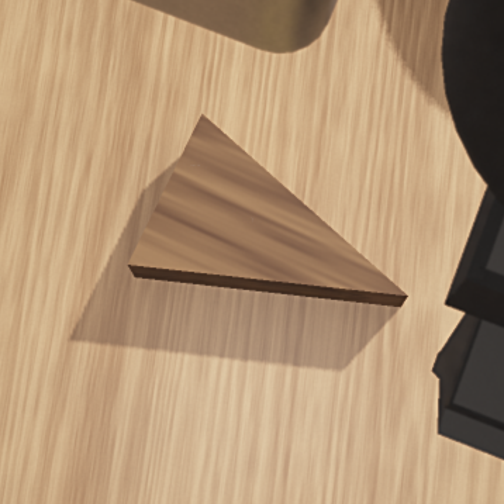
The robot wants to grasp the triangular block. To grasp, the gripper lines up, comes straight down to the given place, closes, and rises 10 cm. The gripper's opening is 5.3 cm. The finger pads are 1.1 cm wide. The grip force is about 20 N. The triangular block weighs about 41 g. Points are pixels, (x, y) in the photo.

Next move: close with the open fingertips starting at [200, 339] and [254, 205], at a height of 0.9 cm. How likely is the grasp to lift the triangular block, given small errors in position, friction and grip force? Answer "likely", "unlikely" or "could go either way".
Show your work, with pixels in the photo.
Way in: a finger hits the triangular block at [268, 199].
Answer: unlikely
